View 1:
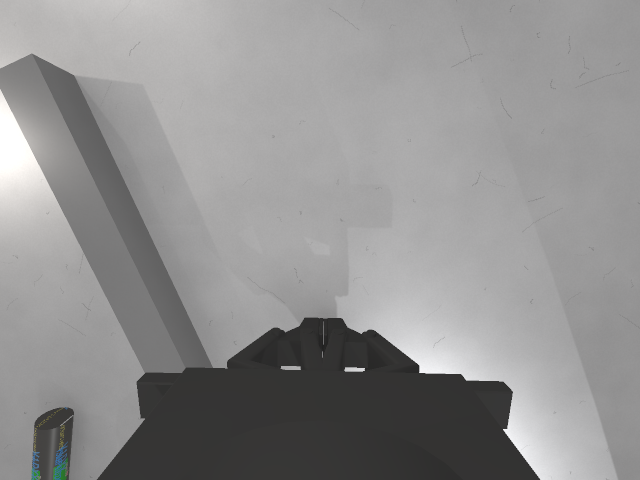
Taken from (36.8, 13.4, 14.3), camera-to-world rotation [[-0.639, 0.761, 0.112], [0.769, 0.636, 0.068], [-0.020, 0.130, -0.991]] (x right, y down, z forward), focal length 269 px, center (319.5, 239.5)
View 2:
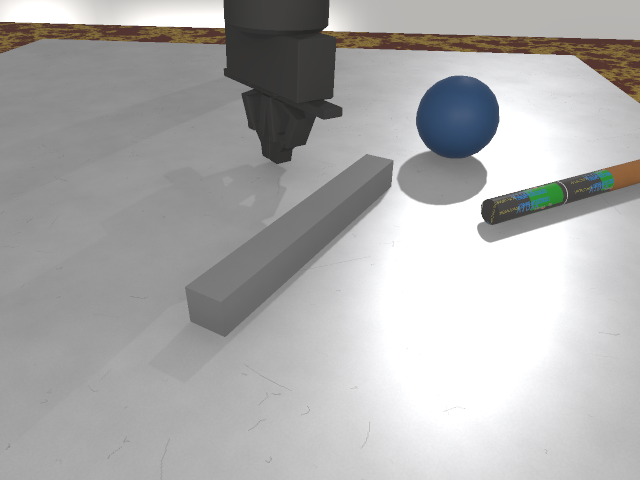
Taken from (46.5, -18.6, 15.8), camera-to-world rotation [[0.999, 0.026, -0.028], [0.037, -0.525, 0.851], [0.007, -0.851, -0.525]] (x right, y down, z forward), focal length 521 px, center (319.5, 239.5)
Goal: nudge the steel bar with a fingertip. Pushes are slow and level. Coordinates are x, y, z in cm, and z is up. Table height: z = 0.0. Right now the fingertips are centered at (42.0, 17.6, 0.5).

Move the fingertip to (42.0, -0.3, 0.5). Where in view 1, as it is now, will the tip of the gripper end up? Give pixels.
(45, 106)

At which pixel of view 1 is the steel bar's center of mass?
(121, 248)

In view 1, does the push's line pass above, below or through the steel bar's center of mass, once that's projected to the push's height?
Above it

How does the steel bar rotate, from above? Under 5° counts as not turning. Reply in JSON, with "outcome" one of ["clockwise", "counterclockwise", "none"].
{"outcome": "counterclockwise"}
